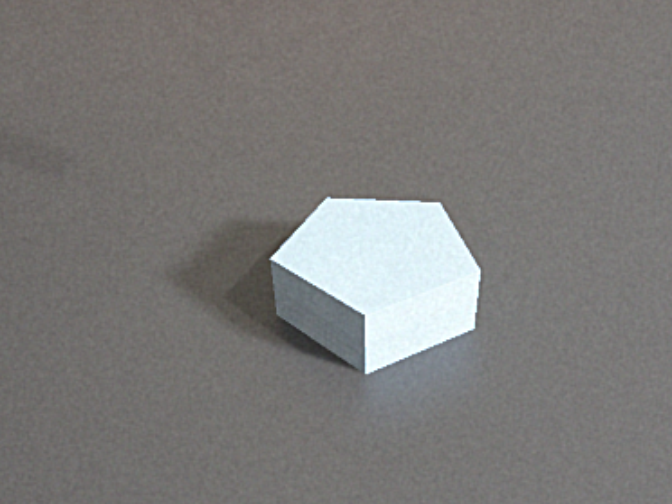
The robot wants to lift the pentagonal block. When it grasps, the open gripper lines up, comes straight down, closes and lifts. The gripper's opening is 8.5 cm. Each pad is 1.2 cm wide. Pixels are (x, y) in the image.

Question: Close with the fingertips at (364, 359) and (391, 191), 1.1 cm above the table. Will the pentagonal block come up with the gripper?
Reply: Yes
